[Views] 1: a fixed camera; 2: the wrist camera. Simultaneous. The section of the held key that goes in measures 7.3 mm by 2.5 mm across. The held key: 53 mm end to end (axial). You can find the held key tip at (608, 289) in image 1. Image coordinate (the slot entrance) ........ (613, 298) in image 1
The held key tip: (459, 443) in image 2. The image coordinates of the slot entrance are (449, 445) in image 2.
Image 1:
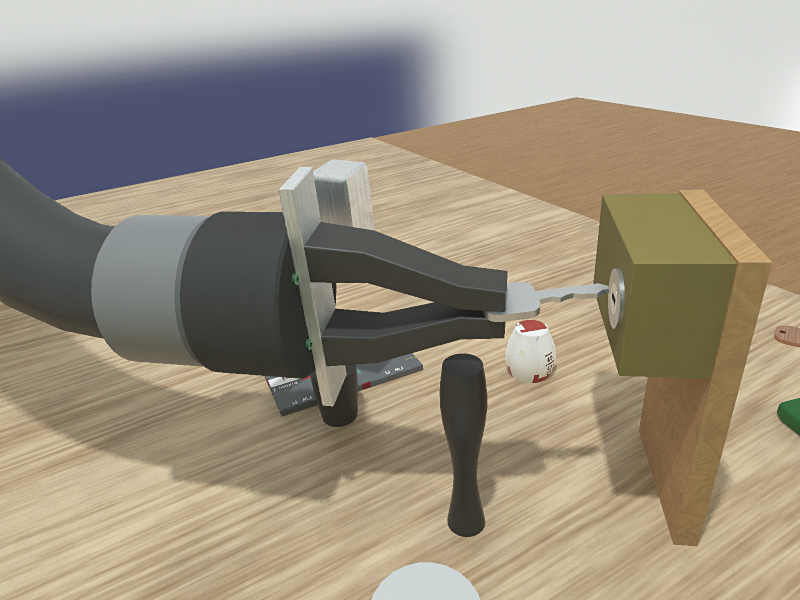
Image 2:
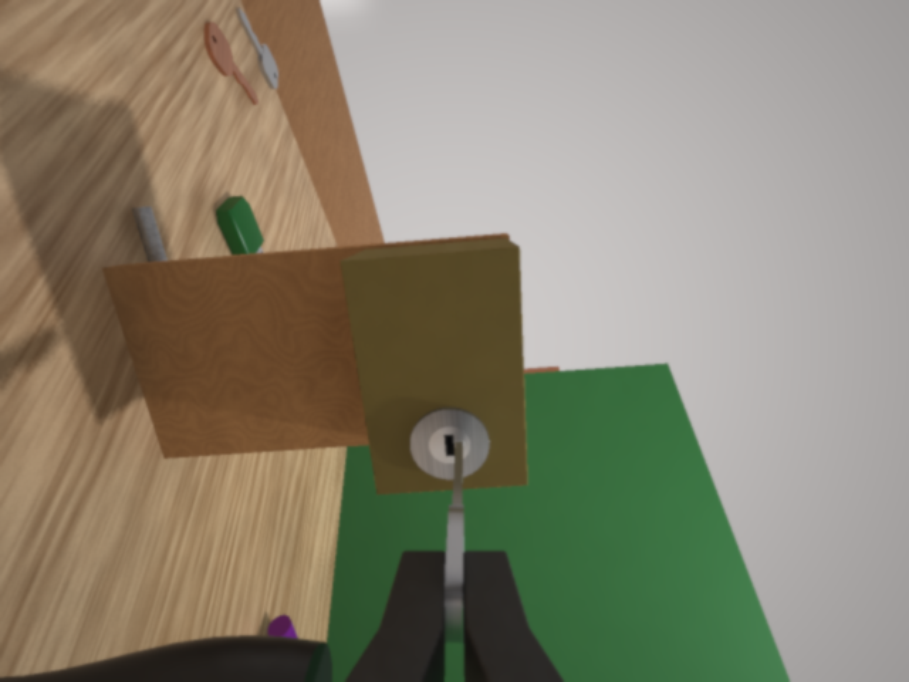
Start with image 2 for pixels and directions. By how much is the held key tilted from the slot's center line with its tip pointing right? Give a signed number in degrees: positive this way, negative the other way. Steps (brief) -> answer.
Tip at (459, 443)
50 mm back along its center line: (454, 608)
If it were straight, that would be at (460, 575)
The difference has a component of 5.8 px left
At about 4.88 px/mm, that's 5.8 / 4.88 = 1.2 mm
Its rear end leans asin(1.2 / 50) = 1° that way, so its tip points right
So: +1
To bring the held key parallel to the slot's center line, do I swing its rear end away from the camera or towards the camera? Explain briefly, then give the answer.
Tip at (459, 443)
50 mm back along its center line: (454, 608)
If it were straight, that would be at (460, 575)
The difference has a component of 37.1 px away from the camera
At about 3.79 px/mm, that's 37.1 / 3.79 = 9.8 mm
Its rear end leans asin(9.8 / 50) = 11° that way, so its tip points towards the camera
So: Towards
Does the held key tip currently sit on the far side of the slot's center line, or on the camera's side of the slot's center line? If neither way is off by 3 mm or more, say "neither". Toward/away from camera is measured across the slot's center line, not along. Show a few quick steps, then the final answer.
Image 2: tip at (459, 443), slot at (449, 445)
Image 1: tip at (608, 289), slot at (613, 298)
Let g be the gap along the axis, d the offset away from image 2's camera, and s the offset to the right in image 2
s ≈ 3.1 mm
In image 2 it looks -0.7 mm out along the axis: 0.52 g + 0.85 d - 0.02 s = -0.7
In image 1 it looks 2.2 mm out along the axis: 0.98 g - 0.15 d - 0.1 s = 2.2
Solving: g = 2.2 mm, d = -2.1 mm
So: neither
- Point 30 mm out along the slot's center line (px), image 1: (540, 297)
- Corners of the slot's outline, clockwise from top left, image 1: (612, 291), (615, 299), (614, 306), (611, 297)
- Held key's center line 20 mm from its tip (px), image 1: (560, 295)
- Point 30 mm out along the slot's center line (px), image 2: (447, 509)
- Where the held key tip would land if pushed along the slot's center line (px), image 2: (459, 439)
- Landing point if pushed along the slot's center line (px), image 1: (613, 289)
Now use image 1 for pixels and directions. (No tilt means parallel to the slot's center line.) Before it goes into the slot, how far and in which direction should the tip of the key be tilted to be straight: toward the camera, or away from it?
9° toward the camera
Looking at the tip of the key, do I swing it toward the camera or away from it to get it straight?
Toward
